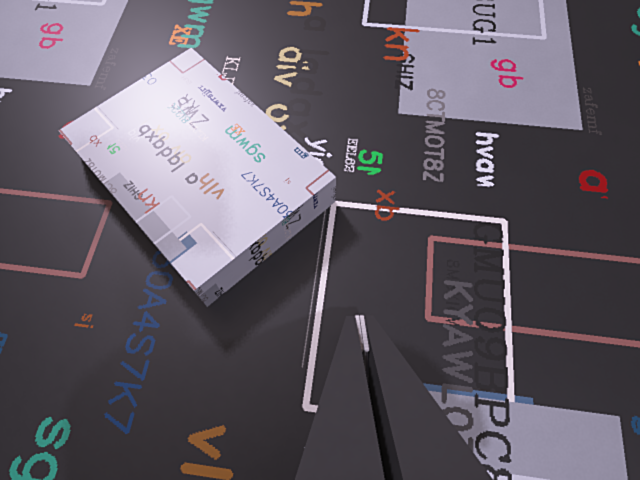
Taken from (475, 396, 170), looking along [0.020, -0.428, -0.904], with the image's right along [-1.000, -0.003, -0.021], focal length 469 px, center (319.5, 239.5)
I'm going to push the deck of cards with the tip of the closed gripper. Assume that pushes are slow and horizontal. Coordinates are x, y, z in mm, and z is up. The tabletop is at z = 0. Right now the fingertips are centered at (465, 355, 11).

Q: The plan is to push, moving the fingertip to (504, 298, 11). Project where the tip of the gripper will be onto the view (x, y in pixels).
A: (257, 189)

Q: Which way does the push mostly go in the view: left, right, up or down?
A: up

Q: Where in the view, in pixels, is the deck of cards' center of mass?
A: (198, 166)

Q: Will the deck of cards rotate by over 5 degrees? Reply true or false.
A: true

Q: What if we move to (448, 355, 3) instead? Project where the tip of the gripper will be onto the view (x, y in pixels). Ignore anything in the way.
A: (406, 335)

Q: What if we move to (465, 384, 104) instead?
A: (403, 367)

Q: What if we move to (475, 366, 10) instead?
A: (330, 362)
